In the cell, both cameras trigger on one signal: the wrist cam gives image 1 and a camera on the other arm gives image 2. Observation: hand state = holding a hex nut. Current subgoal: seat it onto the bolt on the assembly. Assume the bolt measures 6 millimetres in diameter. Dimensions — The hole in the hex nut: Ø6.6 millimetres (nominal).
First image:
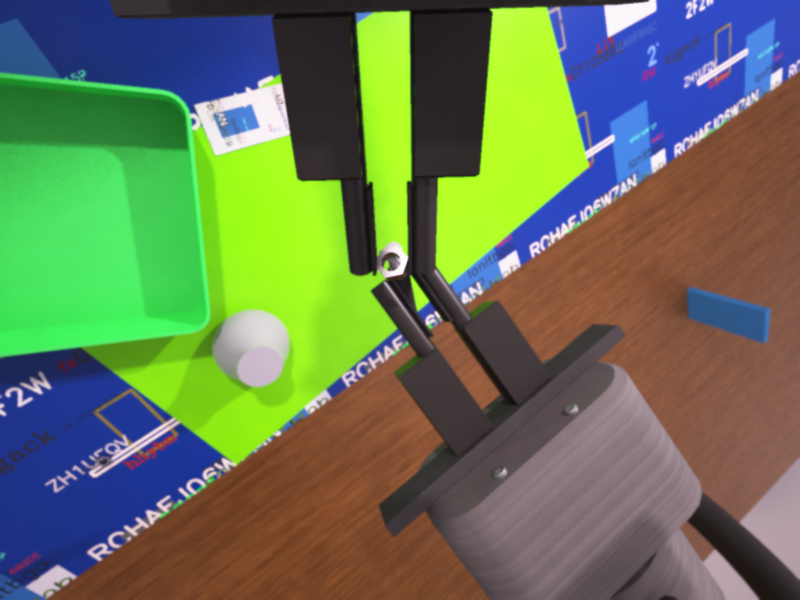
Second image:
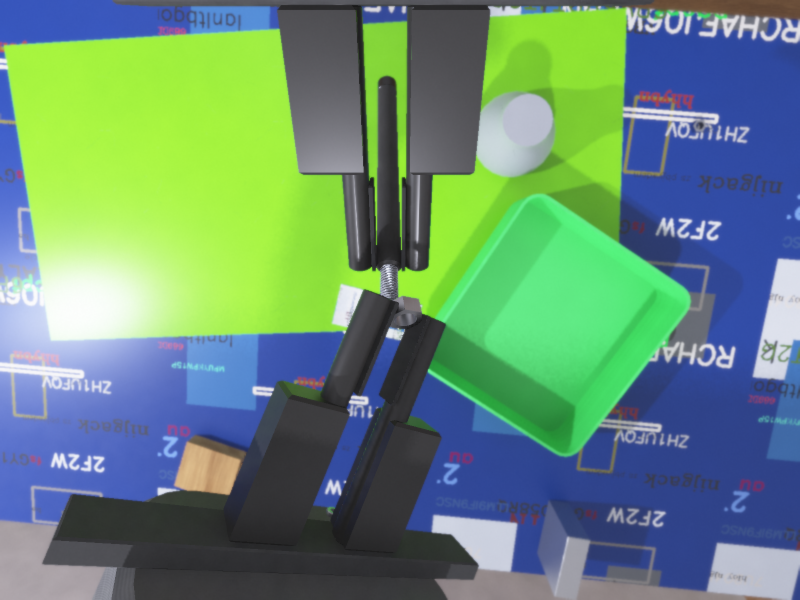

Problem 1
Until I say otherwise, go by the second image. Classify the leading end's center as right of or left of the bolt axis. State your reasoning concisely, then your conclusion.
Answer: Leading end at (403, 305), bolt at (389, 311)
Gap along the axis ≈ 1.2 mm
Pushed straight on, it lands at (402, 302)
Its miss has a component of 13.5 px right
Scale that way ≈ 3.28 px/mm
Offset = 13.5 / 3.28 = 4.1 mm
=> right
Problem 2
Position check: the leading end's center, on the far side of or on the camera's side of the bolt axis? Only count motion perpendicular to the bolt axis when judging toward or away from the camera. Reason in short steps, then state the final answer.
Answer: The second image: leading end at (403, 305), bolt at (389, 311)
The first image: leading end at (393, 266), bolt at (392, 249)
Let g be the gap along the axis, d the offset away from the second image's camera, and s the offset to the right in the second image
s ≈ 4.1 mm
In the second image it looks -1.7 mm out along the axis: 0.89 g + 0.46 d - 0.01 s = -1.7
In the first image it looks -5.7 mm out along the axis: 0.5 g + 0.79 d - 0.37 s = -5.7
Solving: g = 1.3 mm, d = -6.1 mm
=> camera's side
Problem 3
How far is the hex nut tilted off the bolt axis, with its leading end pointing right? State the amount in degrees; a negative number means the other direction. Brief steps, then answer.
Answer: Leading end at (403, 305)
10 mm back along its center line: (408, 334)
If it were straight, that would be at (403, 336)
The difference has a component of 4.5 px right
At about 3.51 px/mm, that's 4.5 / 3.51 = 1.3 mm
Its back end leans asin(1.3 / 10) = 7° that way, so its leading end points left
=> -7
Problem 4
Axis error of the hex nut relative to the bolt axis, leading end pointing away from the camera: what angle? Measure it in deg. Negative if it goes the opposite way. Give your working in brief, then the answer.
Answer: If it were straight, the hex nut would be seen about 62° from end-on
It's seen about 56° from end-on
Its back end leans 62 - 56 = 6° towards the camera, so its leading end points away from the camera
=> 6
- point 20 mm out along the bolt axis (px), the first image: (384, 216)
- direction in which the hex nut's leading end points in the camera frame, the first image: [0.14, 0.22, 0.97]
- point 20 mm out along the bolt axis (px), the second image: (390, 373)
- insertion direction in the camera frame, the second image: [-0.02, -0.87, 0.49]
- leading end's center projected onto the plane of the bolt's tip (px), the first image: (394, 268)
